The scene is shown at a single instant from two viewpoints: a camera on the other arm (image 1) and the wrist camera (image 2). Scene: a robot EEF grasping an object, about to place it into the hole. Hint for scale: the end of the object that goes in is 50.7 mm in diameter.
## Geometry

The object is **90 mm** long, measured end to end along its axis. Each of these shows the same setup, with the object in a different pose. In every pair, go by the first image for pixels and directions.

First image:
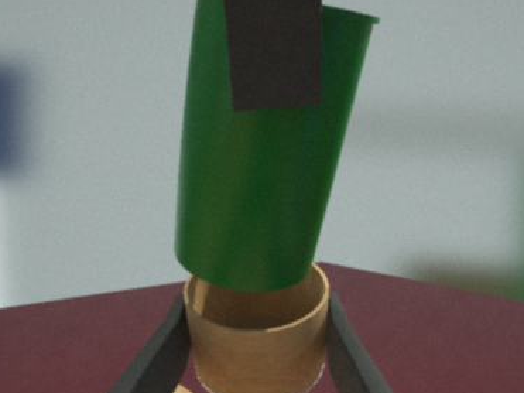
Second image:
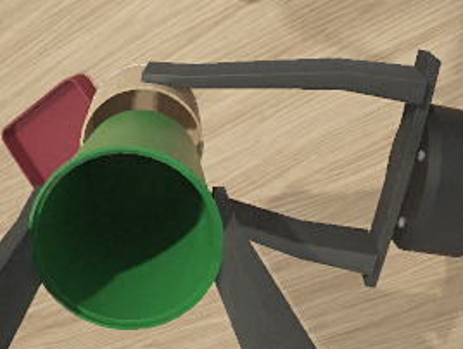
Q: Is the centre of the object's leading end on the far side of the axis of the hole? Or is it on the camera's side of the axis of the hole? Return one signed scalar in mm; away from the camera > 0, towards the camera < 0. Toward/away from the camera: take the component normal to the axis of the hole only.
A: -0.1
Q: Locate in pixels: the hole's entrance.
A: (256, 285)
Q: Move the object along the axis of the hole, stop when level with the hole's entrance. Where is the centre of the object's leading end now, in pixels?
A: (245, 286)
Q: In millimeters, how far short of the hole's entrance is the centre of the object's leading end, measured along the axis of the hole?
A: 15.1 mm

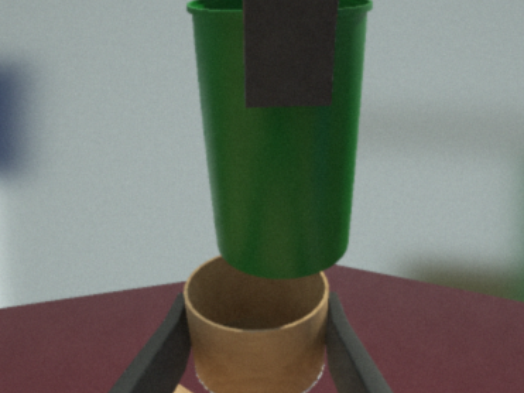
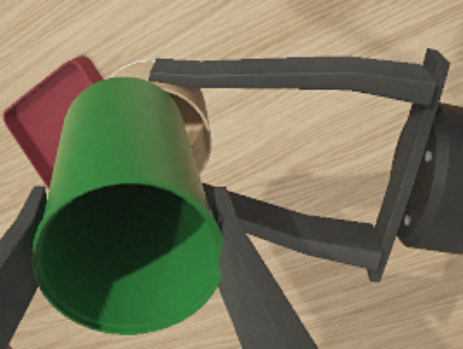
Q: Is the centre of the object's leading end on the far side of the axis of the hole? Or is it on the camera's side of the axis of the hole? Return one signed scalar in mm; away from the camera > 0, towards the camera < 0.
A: 11.6
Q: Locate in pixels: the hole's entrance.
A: (256, 285)
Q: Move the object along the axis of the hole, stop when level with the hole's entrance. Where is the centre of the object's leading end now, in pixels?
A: (282, 268)
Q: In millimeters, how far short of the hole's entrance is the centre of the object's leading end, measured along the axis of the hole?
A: 13.8 mm

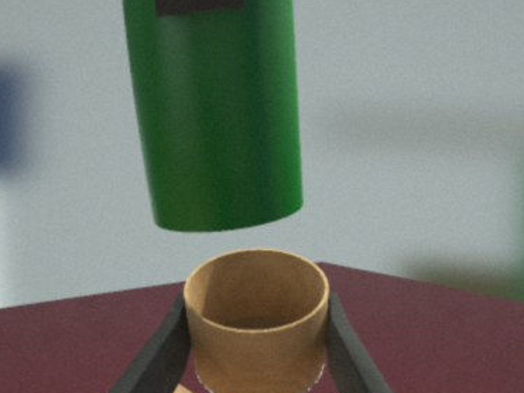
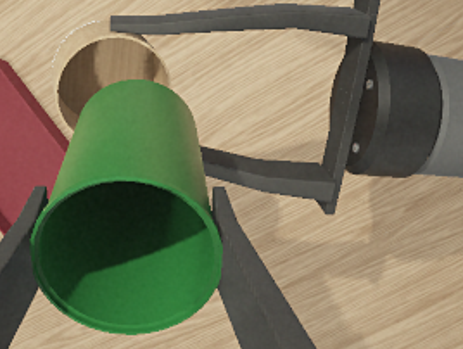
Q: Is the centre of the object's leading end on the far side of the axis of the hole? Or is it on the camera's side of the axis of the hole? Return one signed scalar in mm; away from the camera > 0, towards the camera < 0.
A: -4.8
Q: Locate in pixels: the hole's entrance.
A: (256, 285)
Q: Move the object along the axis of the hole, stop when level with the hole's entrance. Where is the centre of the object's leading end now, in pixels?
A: (233, 294)
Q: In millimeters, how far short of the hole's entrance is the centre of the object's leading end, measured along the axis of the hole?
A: 35.3 mm

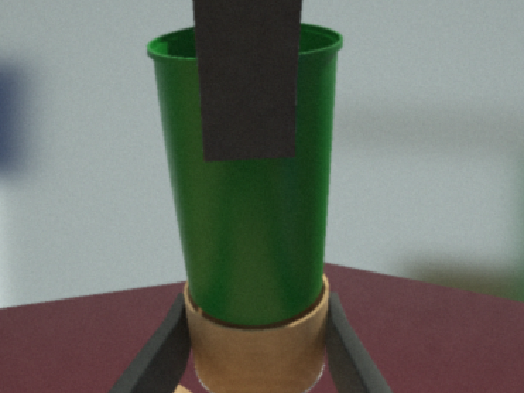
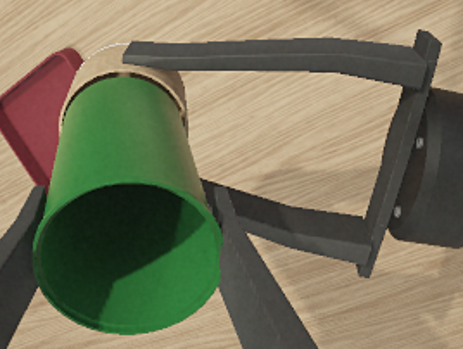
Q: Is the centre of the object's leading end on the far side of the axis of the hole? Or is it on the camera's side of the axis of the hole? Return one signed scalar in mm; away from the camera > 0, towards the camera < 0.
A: 0.1
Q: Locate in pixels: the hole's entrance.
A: (256, 285)
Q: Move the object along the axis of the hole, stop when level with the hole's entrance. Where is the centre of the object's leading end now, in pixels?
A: (255, 285)
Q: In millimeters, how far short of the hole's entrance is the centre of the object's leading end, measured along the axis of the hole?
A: 3.2 mm

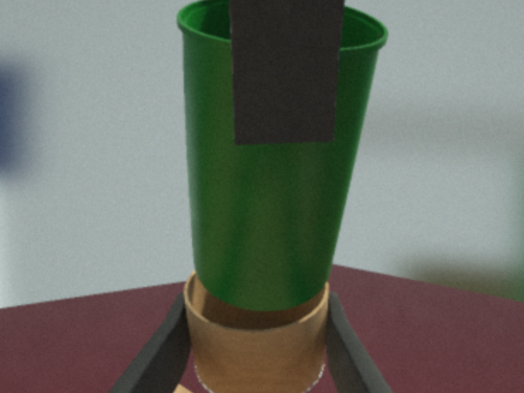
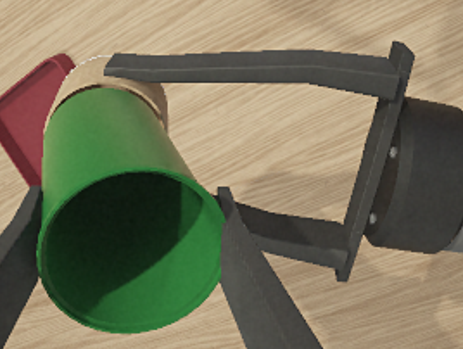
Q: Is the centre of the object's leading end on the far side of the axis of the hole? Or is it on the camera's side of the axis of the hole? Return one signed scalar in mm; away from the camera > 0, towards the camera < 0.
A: 0.2
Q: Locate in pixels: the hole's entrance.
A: (256, 285)
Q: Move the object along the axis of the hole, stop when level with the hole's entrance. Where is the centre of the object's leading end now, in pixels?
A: (263, 285)
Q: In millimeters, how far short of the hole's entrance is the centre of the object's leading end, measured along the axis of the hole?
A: 11.3 mm
